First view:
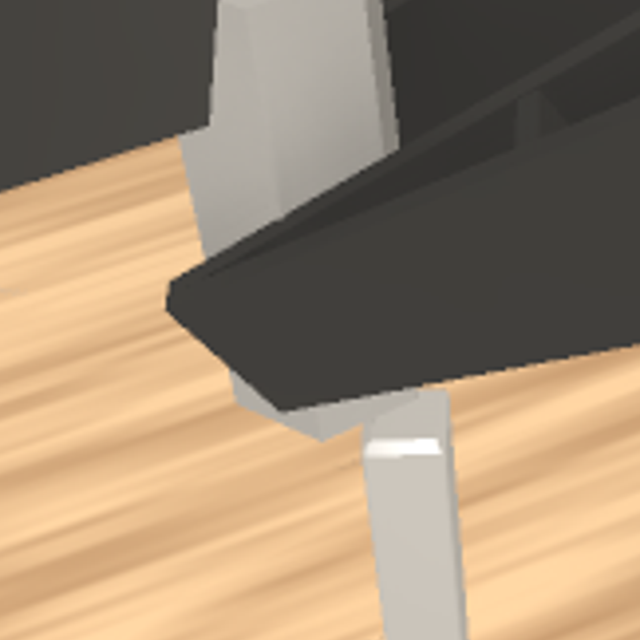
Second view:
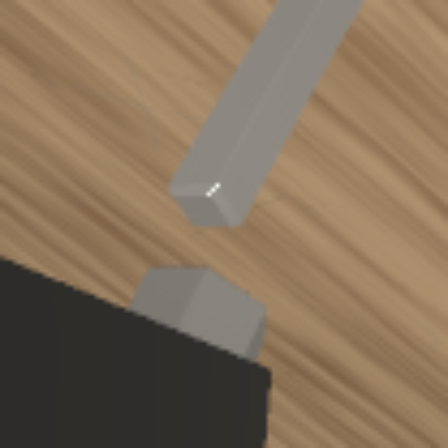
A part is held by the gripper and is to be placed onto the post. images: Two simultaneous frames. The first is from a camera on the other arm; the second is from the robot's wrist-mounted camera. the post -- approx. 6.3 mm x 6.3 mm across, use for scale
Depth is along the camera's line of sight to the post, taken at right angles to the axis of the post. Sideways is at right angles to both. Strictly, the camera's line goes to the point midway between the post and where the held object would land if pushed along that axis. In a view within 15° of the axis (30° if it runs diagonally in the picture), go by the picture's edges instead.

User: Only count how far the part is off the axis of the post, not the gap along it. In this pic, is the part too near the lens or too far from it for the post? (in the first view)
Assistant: Too near
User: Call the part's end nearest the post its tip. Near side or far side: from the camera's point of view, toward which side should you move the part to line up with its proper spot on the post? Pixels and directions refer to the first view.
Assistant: Far side
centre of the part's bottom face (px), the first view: (330,365)
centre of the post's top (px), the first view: (404,415)
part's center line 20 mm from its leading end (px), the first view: (296,163)
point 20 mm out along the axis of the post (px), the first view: (385,228)
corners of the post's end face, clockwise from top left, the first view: (371,388), (441,387), (438,442), (367,443)
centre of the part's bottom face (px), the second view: (207,304)
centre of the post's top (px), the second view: (201,211)
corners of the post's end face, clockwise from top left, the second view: (169,194), (211,193), (233,227), (192,228)
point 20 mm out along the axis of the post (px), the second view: (119,370)
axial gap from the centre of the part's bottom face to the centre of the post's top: 9 mm
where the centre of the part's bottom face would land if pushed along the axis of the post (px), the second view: (239,239)
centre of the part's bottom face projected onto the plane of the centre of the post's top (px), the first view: (340,440)
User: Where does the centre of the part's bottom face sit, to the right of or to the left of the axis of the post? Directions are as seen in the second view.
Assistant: right
